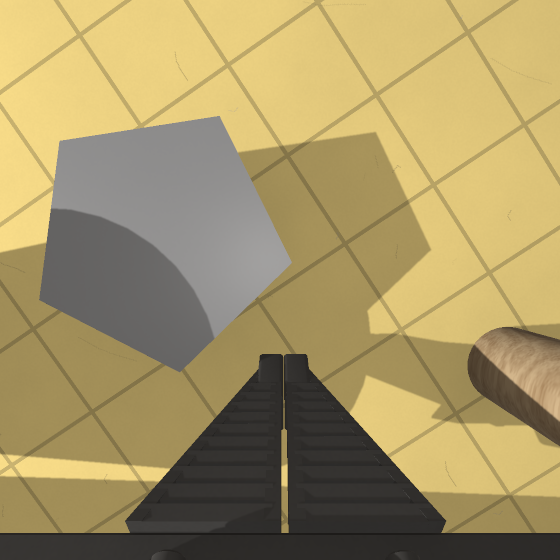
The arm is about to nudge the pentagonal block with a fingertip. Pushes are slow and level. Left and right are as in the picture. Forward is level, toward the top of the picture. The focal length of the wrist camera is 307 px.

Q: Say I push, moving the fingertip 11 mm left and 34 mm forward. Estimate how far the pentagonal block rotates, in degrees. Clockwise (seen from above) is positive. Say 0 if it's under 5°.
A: -16
